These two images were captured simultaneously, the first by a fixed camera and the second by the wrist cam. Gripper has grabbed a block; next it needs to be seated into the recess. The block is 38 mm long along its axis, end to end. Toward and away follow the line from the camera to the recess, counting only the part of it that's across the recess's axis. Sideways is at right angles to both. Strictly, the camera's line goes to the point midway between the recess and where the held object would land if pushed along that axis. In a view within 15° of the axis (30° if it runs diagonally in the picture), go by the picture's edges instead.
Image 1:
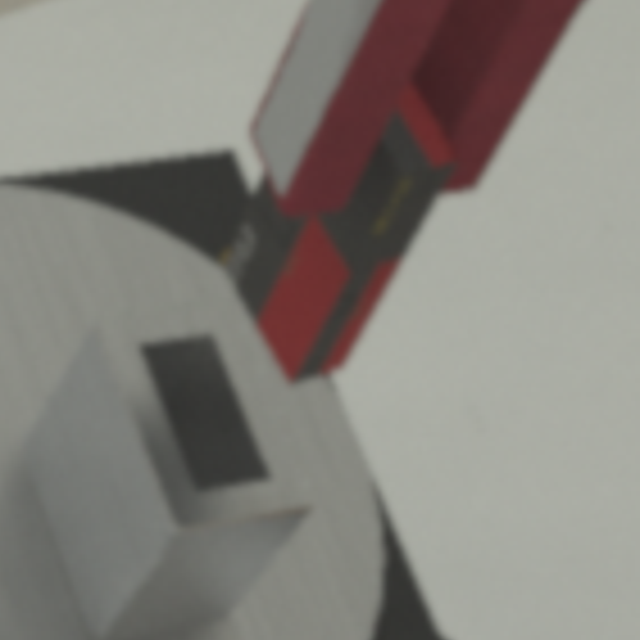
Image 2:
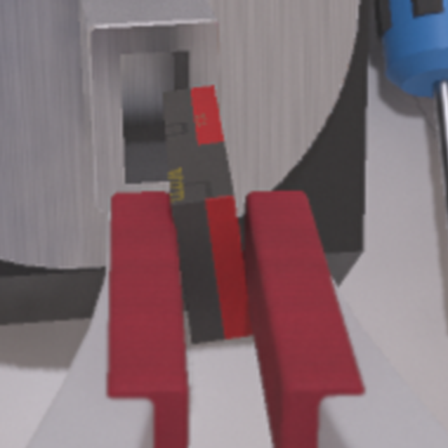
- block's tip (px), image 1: [280, 316]
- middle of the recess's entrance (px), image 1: [204, 411]
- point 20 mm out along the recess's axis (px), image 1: [268, 317]
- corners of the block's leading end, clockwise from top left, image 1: [219, 264], [271, 249], [342, 369], [289, 386]
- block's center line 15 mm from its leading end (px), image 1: [321, 237]
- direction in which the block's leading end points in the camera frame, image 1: [-0.18, 0.54, 0.82]
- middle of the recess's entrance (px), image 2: [156, 118]
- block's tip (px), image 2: [196, 148]
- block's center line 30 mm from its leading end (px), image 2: [208, 240]
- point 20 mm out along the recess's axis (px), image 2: [171, 173]
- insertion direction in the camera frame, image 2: [-0.14, -0.36, 0.92]
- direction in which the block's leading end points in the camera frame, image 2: [-0.07, -0.33, 0.94]
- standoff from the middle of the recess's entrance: 16.3 mm
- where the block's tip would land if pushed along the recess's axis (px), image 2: [182, 104]
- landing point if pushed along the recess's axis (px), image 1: [227, 393]

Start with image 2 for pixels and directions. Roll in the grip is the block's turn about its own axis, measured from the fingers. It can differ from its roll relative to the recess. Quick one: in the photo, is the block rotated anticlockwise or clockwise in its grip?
It's rotated anticlockwise in its grip.

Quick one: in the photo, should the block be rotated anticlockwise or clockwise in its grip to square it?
It should be rotated clockwise in its grip.

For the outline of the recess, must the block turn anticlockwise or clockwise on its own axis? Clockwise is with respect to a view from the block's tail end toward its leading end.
clockwise

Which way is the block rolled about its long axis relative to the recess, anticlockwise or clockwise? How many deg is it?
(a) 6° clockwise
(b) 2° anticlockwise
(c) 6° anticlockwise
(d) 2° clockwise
c

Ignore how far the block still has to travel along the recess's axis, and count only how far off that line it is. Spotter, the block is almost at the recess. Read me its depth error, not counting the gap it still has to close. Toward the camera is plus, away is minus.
+0.8 mm

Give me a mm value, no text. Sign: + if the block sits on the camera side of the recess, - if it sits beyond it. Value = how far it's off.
0.8

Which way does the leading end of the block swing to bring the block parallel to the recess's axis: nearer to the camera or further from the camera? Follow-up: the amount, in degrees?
nearer, 3°
